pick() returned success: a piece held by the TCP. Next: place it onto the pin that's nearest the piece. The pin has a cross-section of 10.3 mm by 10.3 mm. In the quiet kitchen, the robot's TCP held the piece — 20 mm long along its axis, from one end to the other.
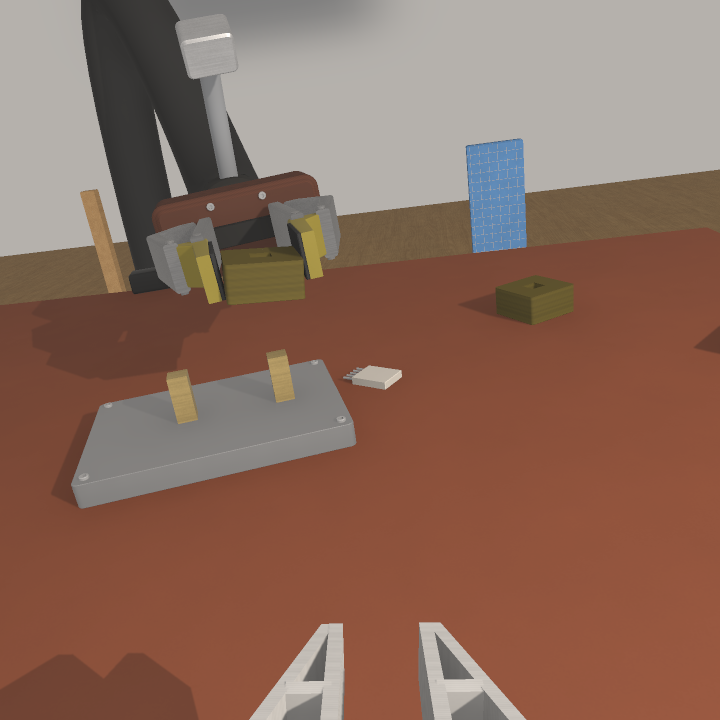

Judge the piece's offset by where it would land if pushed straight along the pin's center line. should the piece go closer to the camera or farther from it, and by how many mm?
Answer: closer to the camera, 6.1 mm
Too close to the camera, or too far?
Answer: Too far.
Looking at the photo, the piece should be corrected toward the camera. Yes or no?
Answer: Yes
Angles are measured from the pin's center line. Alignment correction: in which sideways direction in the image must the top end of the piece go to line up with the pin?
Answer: Left
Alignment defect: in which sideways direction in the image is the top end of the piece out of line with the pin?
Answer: Right
